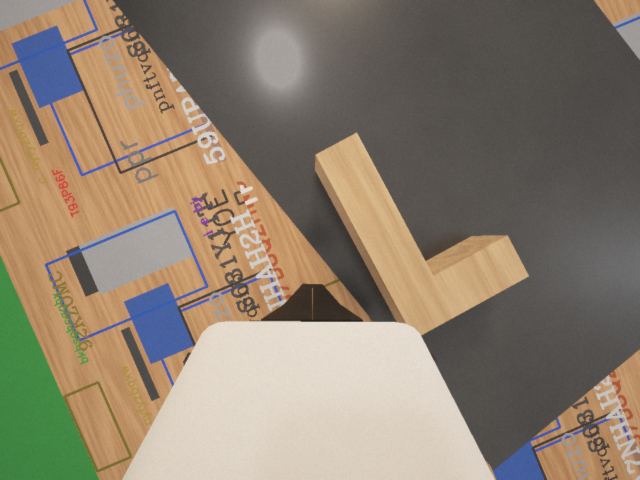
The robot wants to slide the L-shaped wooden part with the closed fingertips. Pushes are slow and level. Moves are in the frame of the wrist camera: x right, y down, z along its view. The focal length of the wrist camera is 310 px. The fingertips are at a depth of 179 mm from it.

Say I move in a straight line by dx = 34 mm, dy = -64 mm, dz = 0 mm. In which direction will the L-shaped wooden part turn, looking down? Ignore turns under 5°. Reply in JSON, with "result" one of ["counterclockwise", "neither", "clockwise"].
{"result": "clockwise"}

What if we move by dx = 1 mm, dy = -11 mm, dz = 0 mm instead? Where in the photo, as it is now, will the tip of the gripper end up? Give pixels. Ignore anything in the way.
[313, 276]

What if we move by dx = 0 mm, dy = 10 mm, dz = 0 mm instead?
[312, 314]
